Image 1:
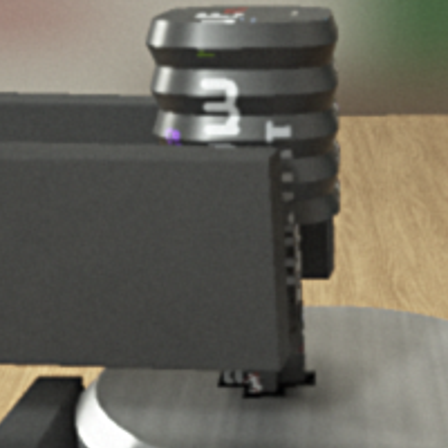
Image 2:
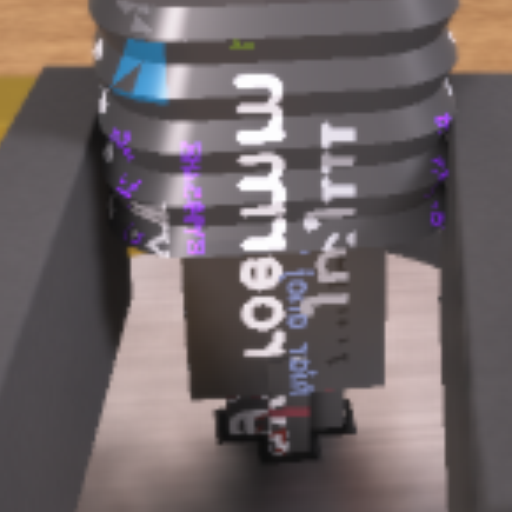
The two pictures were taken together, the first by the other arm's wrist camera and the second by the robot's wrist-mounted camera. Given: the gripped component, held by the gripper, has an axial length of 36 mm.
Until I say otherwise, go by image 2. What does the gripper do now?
It's lined up and straight, so guide it straight in.

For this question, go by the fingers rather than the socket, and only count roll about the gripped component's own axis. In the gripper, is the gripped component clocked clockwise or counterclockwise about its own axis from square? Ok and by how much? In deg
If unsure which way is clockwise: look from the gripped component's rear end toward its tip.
counterclockwise, 8°
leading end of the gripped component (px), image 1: (265, 377)
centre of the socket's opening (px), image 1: (267, 379)
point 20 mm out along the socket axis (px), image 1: (256, 188)
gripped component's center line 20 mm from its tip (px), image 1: (255, 186)
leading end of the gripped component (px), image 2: (285, 421)
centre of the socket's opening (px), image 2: (284, 421)
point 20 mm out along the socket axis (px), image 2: (279, 180)
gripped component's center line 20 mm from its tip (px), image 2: (278, 179)
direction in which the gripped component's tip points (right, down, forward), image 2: [-0.01, 0.86, 0.52]
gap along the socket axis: 0.2 mm
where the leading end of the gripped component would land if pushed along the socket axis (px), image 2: (285, 422)
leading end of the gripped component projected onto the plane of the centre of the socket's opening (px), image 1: (265, 379)
